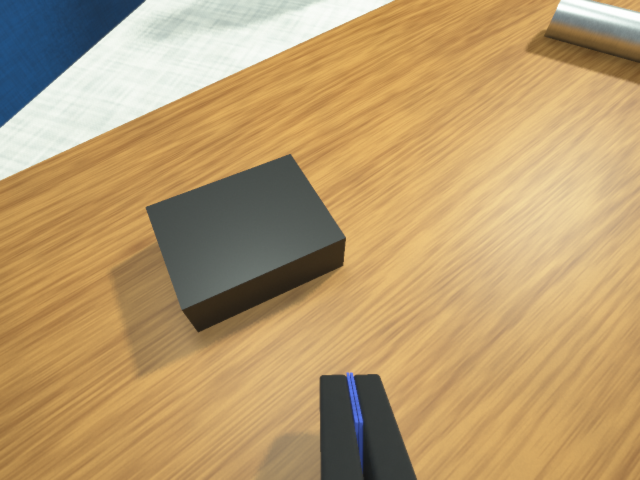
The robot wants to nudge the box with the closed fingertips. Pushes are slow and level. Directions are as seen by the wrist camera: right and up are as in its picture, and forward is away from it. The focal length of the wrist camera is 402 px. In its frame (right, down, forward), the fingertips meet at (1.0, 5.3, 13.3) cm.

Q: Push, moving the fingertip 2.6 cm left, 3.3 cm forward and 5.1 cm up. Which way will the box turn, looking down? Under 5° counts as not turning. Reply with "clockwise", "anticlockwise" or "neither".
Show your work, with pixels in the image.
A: The push goes from (349, 398) to (280, 243).
In the image, it goes mostly up.
The center of mass is at (247, 237).
The push's line passes right of the center of mass.
Pushing up, right of the center of mass, turns it counterclockwise.
Answer: anticlockwise

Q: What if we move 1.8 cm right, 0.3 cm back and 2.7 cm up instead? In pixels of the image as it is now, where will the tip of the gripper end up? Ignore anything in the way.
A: (406, 319)

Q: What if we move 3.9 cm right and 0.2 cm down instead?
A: (468, 403)

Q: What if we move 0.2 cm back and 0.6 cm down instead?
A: (350, 419)

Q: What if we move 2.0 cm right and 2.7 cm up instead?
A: (410, 315)
